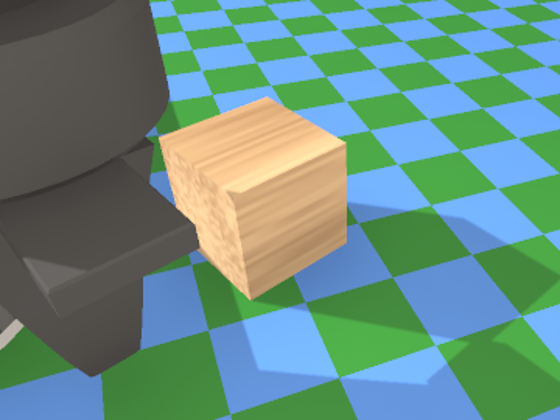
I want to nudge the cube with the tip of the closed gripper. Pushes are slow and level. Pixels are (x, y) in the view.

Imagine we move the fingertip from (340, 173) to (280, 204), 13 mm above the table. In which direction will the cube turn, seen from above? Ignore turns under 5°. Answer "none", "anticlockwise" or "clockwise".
none
